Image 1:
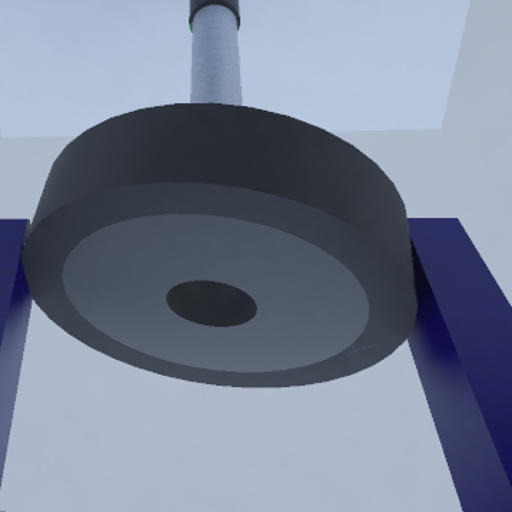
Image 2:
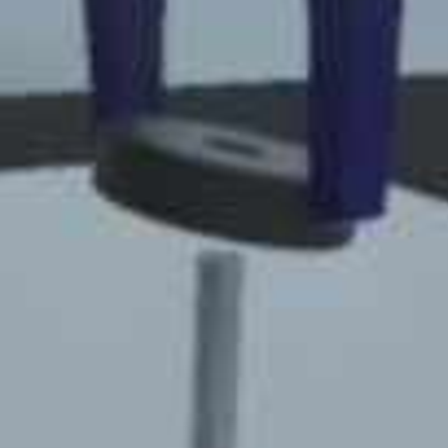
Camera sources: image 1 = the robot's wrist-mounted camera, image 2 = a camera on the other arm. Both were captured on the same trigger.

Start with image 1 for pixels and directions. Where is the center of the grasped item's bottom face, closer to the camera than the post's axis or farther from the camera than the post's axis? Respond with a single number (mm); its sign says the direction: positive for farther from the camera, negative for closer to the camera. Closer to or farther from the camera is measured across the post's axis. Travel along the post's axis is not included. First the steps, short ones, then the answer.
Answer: Image 1: leading end at [220, 224], post at [217, 181]
Image 2: leading end at [221, 212], post at [219, 256]
Let g be the gap along the axis, d the offset away from image 1's camera, and s the offset to the right in image 1
s ≈ 0.2 mm
In image 1 it looks 5.4 mm out along the axis: 0.69 g + 0.72 d = 5.4
In image 2 it looks 7.4 mm out along the axis: 0.97 g + 0.19 d + 0.17 s = 7.4
Solving: g = 7.5 mm, d = 0.3 mm
Answer: 0.3

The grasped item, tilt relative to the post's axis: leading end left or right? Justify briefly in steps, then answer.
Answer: Leading end at [220, 224]
10 mm back along its center line: [212, 294]
If it were straight, that would be at [222, 287]
The difference has a component of 10.0 px left
At about 8.5 px/mm, that's 10.0 / 8.5 = 1.2 mm
Its back end leans asin(1.2 / 10) = 7° that way, so its leading end points right
Answer: Right

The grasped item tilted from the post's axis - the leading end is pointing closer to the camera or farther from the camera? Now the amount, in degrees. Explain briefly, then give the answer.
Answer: If it were straight, the grasped item would be seen about 47° from end-on
It's seen about 55° from end-on
Its back end leans 55 - 47 = 8° farther from the camera, so its leading end points closer to the camera
Answer: Closer, 8 degrees
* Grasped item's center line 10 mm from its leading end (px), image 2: [234, 155]
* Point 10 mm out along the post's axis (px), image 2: [222, 198]
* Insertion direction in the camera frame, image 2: [-0.03, 0.97, 0.23]
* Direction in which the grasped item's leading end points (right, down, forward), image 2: [-0.21, 0.95, 0.21]
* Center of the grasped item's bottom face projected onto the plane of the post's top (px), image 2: [219, 255]
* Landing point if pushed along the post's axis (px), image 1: [219, 182]

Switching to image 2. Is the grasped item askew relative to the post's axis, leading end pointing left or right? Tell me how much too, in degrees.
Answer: Left, 10 degrees

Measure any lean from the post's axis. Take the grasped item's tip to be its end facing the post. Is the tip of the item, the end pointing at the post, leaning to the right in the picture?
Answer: No
